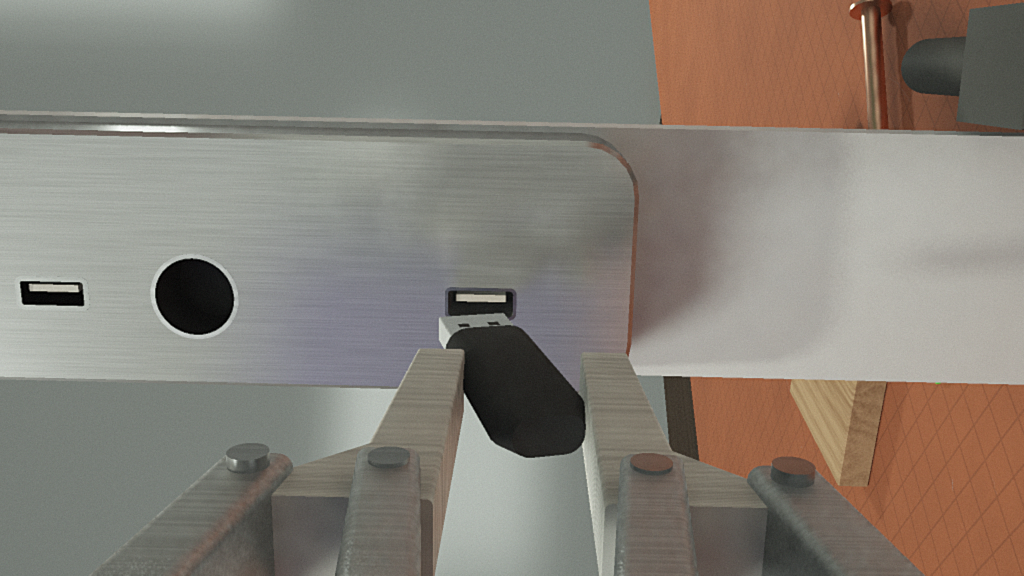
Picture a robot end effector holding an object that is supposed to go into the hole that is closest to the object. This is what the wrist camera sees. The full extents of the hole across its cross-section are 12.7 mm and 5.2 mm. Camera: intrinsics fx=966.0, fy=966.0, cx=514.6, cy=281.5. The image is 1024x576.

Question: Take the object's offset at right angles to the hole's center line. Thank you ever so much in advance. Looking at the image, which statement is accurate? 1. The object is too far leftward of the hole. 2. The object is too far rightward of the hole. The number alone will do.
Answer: 1
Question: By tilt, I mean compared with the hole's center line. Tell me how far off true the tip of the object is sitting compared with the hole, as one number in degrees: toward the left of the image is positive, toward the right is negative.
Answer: 16.1°
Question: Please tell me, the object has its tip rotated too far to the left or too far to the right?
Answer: Too far to the left.
